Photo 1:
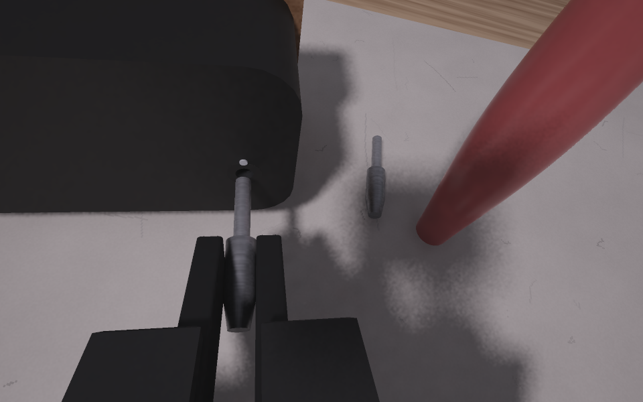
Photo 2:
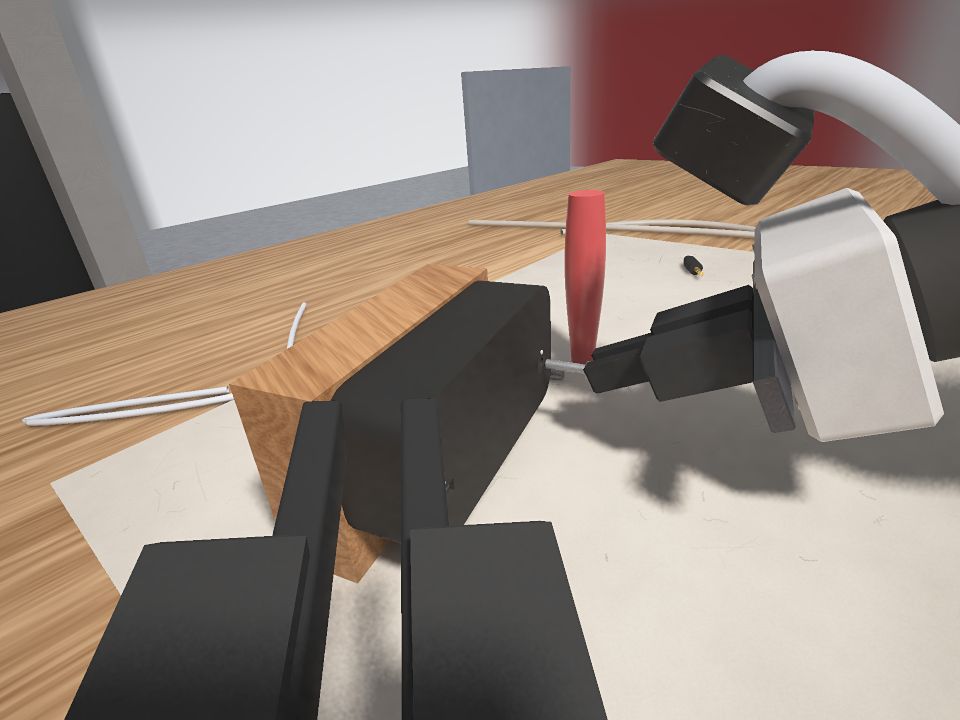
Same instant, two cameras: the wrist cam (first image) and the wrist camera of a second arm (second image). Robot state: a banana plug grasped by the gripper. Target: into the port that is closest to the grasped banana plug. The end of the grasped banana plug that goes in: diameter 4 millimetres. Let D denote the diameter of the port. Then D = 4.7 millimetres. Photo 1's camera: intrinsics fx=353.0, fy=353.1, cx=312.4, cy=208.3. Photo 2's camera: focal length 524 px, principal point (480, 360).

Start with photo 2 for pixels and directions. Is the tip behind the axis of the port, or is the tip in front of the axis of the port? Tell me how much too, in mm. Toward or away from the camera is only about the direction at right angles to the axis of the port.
0.3 mm in front
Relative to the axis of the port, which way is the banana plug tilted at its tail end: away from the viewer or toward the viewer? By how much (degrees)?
0°
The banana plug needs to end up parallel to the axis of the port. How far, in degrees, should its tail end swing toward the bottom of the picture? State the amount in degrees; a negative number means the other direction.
0
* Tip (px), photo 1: (243, 179)
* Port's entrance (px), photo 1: (244, 173)
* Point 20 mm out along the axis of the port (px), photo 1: (243, 242)
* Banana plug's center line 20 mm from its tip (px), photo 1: (241, 249)
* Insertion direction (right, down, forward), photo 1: [-0.08, -0.87, 0.49]
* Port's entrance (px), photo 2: (541, 362)
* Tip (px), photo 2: (545, 363)
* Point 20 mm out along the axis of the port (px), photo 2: (587, 369)
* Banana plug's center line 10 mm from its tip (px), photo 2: (568, 366)
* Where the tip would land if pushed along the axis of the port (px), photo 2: (541, 362)
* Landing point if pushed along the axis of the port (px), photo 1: (243, 173)
